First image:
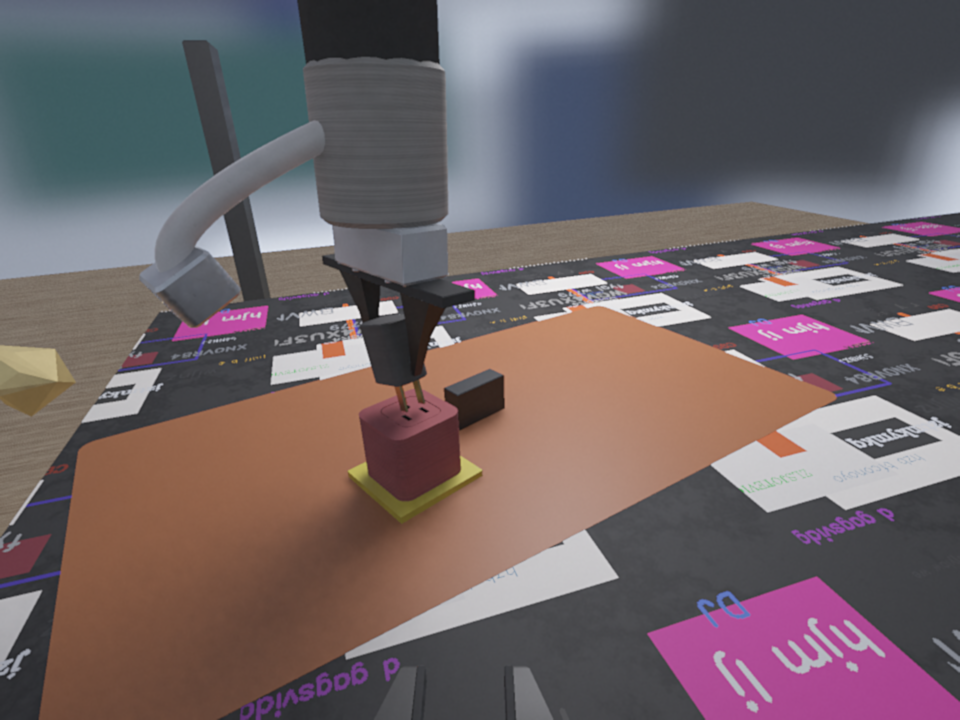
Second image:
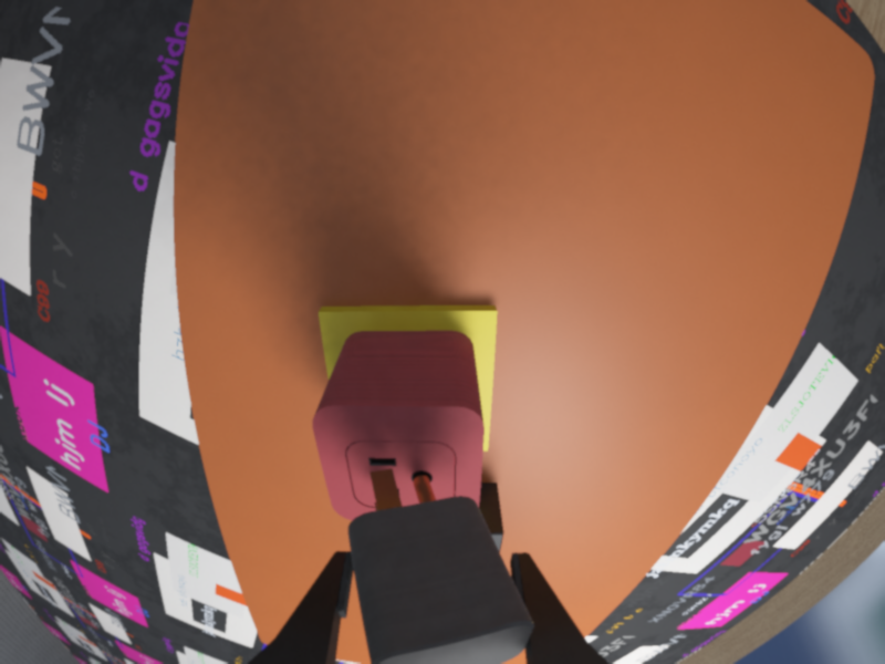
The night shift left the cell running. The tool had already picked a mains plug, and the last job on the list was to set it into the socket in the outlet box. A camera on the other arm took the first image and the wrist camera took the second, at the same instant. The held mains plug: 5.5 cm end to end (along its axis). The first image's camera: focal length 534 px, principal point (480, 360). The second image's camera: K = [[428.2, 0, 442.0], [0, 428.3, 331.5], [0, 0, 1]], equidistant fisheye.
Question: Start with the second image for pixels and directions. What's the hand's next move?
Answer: Tilt the mains plug's back end 15° to the left and 3° further from the camera, pivoting on its tip. Shift the mains plug 0.8 mm further from the camera. Then guide it straight in.
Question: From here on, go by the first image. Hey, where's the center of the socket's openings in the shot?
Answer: (410, 410)
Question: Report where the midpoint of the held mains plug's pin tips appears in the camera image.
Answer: (409, 406)
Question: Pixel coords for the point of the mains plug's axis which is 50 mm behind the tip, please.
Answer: (387, 328)
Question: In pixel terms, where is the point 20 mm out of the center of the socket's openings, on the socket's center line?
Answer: (407, 381)
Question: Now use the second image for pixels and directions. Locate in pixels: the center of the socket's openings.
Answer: (401, 477)
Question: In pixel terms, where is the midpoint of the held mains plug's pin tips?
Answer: (400, 484)
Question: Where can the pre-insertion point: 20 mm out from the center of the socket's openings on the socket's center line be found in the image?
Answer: (396, 531)
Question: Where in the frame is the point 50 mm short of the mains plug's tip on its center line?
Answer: (448, 640)
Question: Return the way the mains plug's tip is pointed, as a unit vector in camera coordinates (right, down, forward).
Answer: [-0.26, -0.42, 0.87]
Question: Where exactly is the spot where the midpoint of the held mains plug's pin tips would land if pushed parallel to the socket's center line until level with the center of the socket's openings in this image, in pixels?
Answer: (401, 475)
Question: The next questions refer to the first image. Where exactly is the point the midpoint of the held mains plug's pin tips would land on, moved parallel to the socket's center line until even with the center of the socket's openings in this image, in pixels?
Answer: (409, 411)
